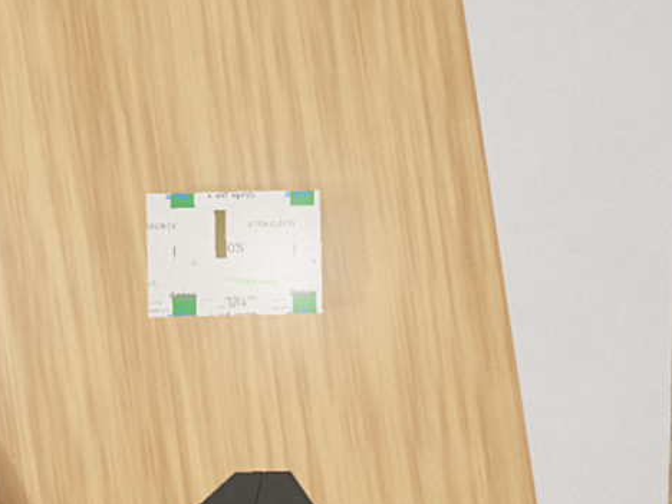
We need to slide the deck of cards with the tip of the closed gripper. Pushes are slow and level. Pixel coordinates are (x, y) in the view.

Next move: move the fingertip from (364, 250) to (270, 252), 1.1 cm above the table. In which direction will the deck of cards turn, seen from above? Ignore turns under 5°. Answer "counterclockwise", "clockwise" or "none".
none
